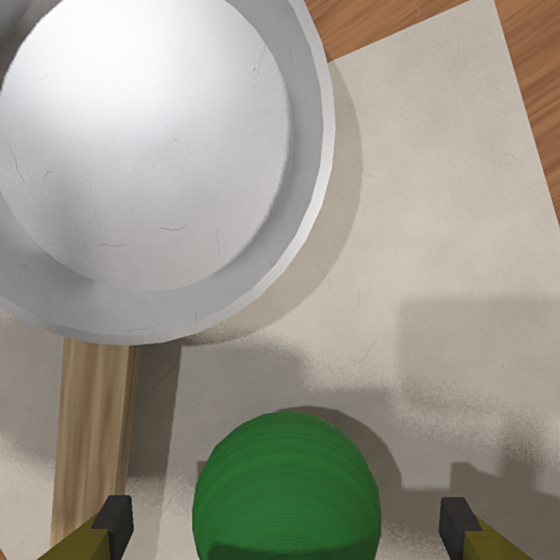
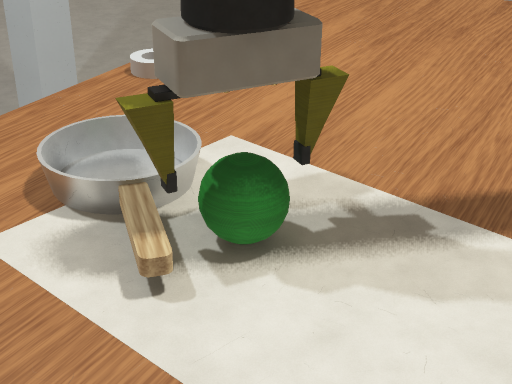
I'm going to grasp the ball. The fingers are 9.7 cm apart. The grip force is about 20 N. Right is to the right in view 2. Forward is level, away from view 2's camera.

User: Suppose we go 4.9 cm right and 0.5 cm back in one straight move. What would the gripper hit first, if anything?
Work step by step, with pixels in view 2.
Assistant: Path of the gripper's tip: [238, 174] to [306, 178]
Height above the table: 4.7 cm to 4.7 cm
After 2.4 cm, a finger hits the ball at [206, 186].
Answer: The ball
